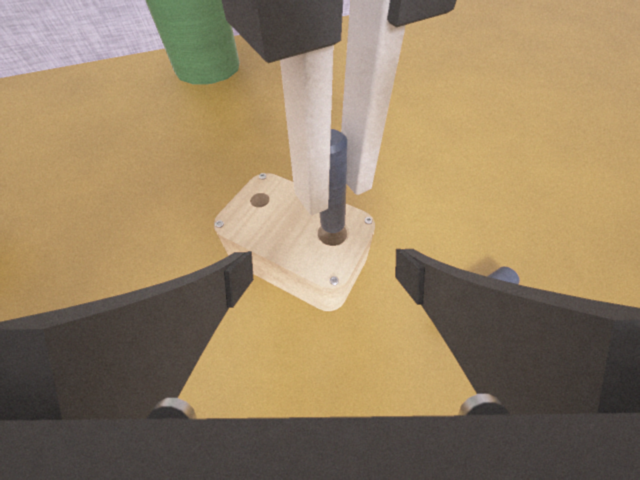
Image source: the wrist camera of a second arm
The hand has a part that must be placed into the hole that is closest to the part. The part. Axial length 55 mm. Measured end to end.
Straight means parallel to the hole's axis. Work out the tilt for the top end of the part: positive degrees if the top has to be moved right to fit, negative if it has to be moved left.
+3.3°
